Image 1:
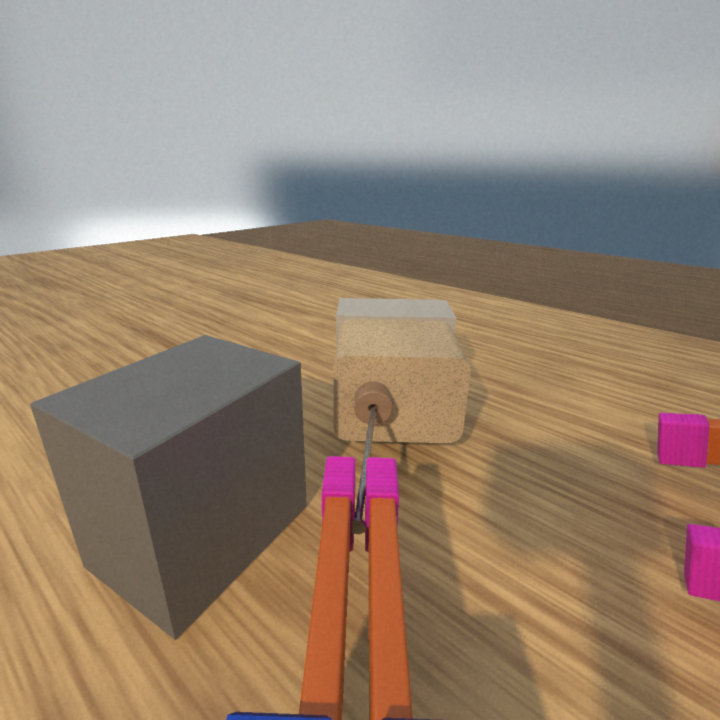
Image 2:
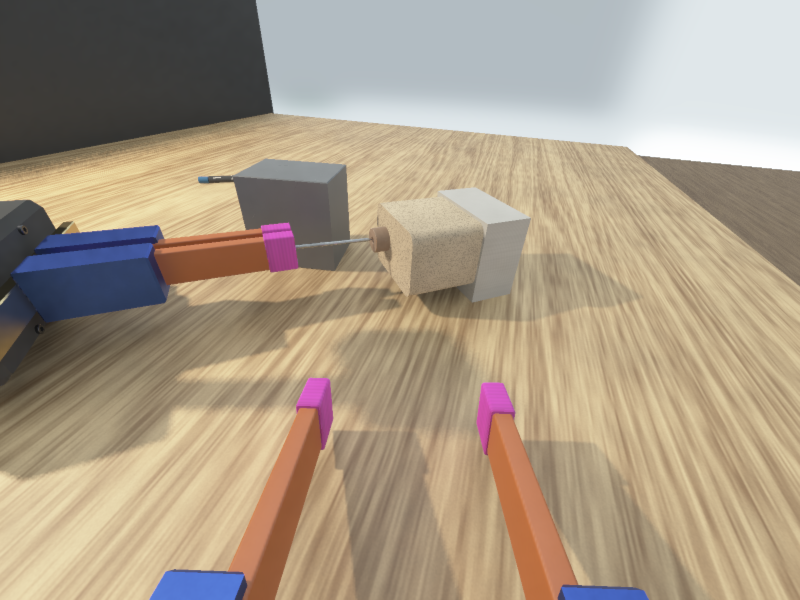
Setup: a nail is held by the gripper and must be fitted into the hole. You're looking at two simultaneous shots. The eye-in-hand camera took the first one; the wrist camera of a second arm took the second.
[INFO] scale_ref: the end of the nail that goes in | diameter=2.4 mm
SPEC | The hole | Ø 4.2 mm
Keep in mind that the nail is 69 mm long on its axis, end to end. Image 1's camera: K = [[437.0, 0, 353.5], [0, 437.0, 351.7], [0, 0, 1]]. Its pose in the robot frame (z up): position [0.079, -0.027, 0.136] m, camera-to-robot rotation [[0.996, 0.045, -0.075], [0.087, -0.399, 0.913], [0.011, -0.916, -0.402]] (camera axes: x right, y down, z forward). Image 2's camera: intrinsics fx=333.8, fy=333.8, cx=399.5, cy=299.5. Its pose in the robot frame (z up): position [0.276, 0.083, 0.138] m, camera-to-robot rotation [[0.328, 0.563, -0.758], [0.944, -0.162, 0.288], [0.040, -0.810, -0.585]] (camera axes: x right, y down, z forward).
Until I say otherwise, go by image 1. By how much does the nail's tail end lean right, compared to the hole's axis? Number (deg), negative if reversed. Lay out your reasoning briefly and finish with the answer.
Tip at (373, 407)
50 mm back along its center line: (362, 484)
If it were straight, that would be at (375, 484)
The difference has a component of 12.5 px left
At about 3.01 px/mm, that's 12.5 / 3.01 = 4.2 mm
Its tail end leans asin(4.2 / 50) = 5° that way, so its tip points right
Final answer: -5
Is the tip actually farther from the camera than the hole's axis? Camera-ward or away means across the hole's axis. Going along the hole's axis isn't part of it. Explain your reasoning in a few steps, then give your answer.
Image 1: tip at (373, 407), hole at (373, 408)
Image 2: tip at (372, 239), hole at (372, 240)
Let g be the gap along the axis, d the offset away from image 1's camera, and s the offset to the right in image 1
s ≈ 0.1 mm
In image 1 it looks -0.8 mm out along the axis: 0.52 g + 0.86 d = -0.8
In image 2 it looks 0.0 mm out along the axis: 0.96 g + 0.12 d - 0.26 s = 0.0
Solving: g = 0.2 mm, d = -1.0 mm
Final answer: No
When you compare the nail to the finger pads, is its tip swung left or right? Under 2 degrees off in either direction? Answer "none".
Right
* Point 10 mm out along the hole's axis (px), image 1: (373, 421)
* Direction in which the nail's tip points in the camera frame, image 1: [0.11, -0.40, 0.91]
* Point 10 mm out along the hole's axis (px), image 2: (358, 242)
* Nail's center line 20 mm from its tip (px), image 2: (343, 242)
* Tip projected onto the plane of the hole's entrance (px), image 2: (372, 239)
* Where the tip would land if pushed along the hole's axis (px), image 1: (373, 406)
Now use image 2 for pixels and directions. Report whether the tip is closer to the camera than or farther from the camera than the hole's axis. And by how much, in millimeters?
0.5 mm closer
